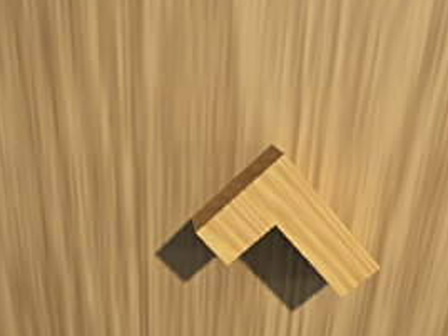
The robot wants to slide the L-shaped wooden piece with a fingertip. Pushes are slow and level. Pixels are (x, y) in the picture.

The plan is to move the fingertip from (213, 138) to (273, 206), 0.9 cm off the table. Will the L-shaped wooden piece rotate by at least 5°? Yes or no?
No
